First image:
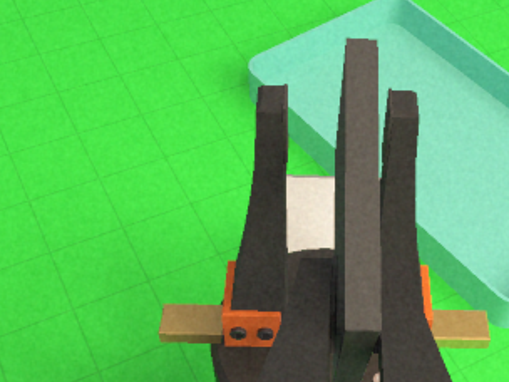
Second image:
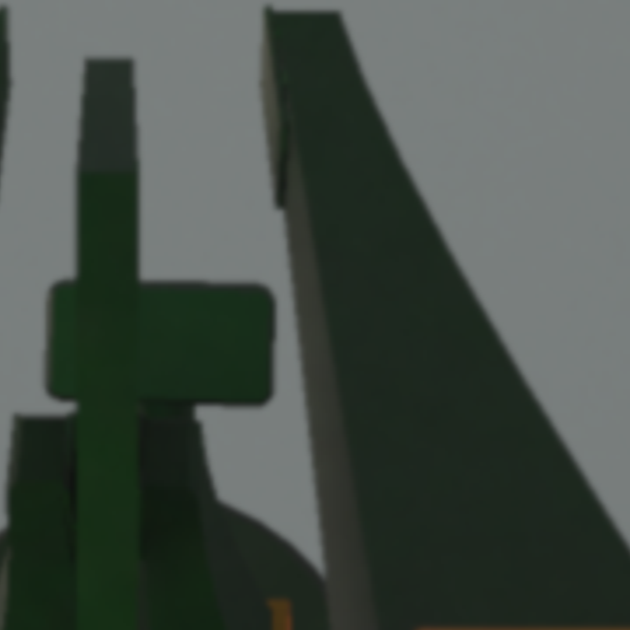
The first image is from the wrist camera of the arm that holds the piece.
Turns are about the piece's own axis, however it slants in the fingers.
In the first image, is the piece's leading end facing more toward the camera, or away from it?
away
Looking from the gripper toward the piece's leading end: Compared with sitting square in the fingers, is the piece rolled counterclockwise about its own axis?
no
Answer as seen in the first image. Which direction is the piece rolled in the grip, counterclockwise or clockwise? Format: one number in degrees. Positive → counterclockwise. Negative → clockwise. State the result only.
-4
